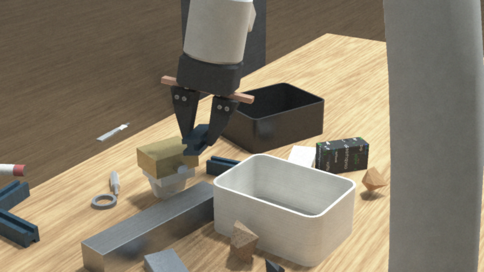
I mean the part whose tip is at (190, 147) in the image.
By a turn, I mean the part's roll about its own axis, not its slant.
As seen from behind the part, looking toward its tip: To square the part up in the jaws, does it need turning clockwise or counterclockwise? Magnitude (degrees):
Counterclockwise, 15°
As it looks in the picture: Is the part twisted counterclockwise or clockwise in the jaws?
Counterclockwise
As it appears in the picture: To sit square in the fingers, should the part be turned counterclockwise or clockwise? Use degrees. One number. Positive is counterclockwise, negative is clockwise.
-15
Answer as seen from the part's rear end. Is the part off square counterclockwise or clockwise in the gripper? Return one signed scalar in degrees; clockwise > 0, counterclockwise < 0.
15
